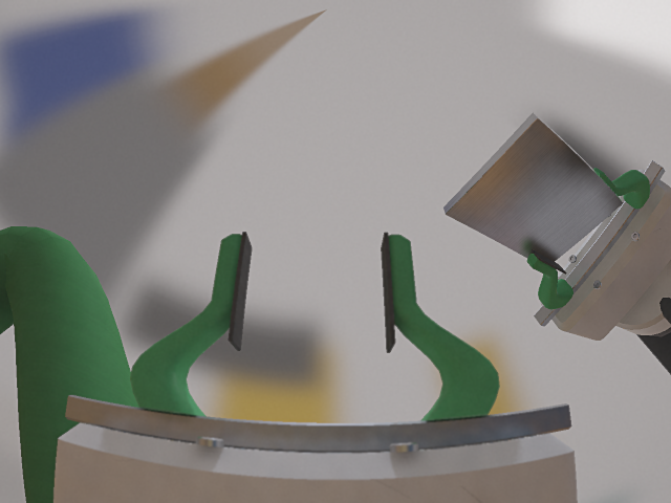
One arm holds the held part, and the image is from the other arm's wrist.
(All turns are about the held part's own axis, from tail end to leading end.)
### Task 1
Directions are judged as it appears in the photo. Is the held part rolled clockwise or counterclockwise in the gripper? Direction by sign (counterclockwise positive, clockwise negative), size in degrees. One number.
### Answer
-15
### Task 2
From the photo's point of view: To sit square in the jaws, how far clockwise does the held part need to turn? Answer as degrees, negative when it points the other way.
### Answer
-15
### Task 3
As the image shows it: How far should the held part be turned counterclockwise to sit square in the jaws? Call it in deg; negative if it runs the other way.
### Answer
+15
